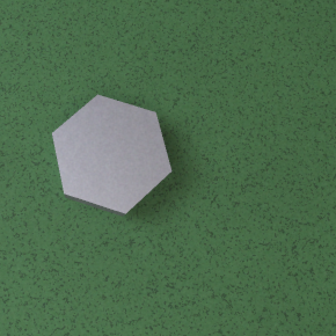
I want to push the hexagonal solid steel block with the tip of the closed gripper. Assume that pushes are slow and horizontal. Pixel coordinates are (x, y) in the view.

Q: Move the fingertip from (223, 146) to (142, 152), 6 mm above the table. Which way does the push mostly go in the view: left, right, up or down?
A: left

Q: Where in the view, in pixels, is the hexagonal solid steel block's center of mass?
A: (110, 155)

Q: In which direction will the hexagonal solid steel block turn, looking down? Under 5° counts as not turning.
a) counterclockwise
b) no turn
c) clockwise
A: b
